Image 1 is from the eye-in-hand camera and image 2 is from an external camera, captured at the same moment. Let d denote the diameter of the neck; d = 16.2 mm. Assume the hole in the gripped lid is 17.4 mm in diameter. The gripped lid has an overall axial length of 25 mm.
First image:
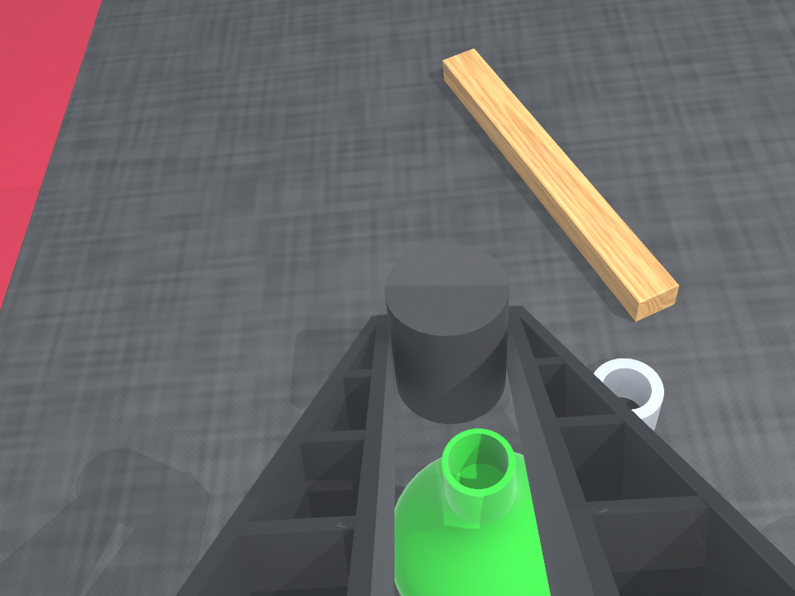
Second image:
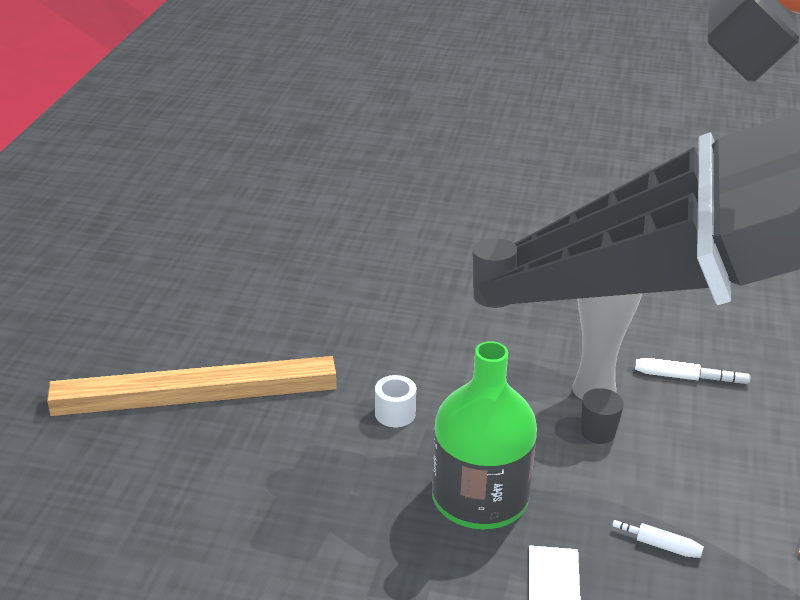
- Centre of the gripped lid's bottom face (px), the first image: [450, 378]
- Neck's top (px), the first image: [478, 460]
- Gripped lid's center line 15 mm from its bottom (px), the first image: [448, 327]
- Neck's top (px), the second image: [491, 351]
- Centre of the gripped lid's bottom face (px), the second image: [495, 296]
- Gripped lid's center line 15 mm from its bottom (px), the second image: [494, 268]
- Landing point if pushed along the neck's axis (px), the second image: [490, 355]
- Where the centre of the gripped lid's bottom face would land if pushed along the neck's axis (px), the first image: [461, 462]
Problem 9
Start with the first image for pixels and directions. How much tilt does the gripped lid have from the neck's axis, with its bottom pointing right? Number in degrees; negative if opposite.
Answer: -3
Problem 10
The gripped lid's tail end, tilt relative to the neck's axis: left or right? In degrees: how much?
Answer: 3° right
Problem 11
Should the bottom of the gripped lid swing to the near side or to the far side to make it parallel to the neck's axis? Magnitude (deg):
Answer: 4° to the far side
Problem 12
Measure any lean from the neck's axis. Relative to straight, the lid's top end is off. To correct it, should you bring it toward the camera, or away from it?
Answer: toward
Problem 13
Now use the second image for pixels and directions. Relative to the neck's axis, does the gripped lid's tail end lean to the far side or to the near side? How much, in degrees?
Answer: 3° to the far side
